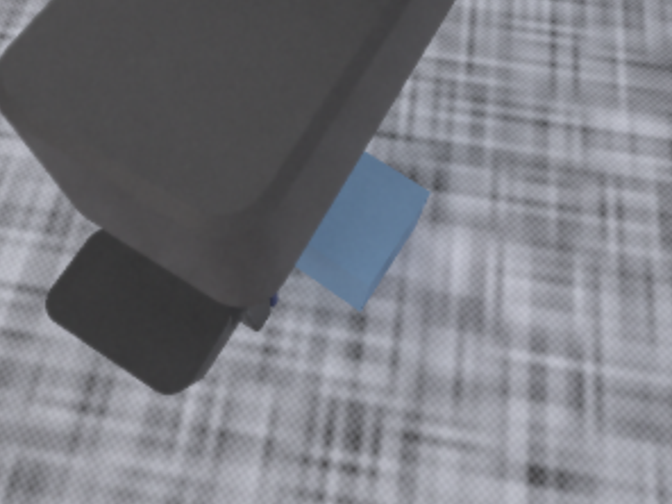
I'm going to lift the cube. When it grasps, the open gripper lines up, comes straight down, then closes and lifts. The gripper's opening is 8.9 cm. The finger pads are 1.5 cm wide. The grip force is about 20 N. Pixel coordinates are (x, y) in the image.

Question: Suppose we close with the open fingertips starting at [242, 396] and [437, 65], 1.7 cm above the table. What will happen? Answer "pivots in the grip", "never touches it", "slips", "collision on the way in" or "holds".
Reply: holds
